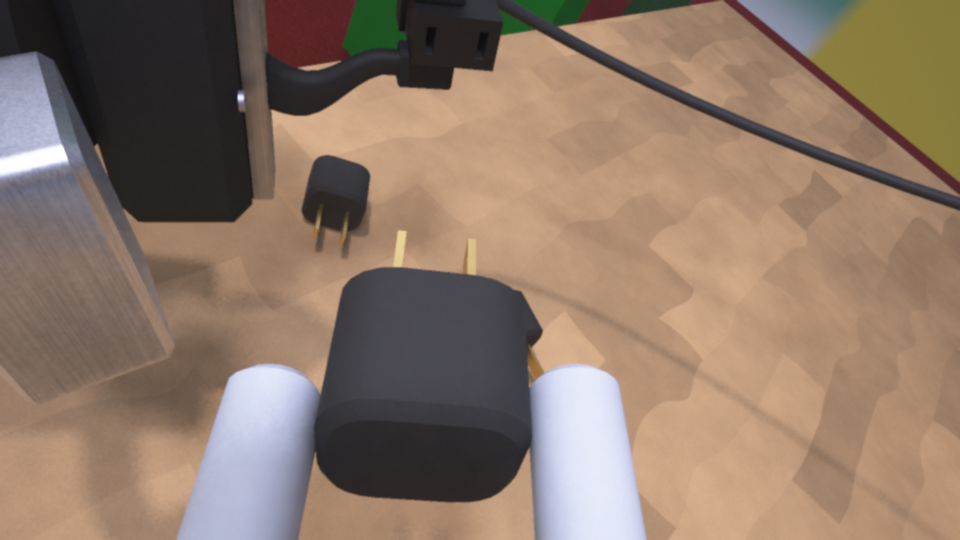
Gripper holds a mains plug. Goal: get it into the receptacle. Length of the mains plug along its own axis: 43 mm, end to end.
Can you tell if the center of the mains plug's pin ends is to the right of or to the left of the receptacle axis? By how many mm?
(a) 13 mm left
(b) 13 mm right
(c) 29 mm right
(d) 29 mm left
a

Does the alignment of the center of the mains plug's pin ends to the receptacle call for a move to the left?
No

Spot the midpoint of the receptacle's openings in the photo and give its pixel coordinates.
(456, 43)

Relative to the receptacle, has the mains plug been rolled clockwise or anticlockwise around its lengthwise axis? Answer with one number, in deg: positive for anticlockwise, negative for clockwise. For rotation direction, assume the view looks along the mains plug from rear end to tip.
+2

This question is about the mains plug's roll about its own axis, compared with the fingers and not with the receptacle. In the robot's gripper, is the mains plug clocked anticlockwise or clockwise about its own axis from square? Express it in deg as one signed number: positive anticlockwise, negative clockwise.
-9

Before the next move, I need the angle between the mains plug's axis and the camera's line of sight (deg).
45

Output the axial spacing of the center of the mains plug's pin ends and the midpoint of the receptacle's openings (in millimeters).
59

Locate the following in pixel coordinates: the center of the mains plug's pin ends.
(435, 245)

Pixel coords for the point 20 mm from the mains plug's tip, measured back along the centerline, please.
(429, 332)

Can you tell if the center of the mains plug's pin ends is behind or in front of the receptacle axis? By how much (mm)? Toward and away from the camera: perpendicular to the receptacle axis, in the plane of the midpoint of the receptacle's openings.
6 mm behind

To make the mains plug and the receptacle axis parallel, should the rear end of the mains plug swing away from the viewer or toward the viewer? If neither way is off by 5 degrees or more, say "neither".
neither

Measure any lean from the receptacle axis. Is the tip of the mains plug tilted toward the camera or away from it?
away

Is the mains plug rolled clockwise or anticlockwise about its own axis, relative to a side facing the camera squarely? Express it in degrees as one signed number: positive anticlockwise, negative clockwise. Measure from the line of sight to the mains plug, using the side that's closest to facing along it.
-3

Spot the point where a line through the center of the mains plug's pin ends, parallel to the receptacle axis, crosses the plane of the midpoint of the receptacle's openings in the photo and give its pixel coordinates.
(410, 74)

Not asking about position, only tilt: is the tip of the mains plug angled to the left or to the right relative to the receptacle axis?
Right

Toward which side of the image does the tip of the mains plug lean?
Right

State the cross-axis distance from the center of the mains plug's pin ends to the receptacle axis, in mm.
14
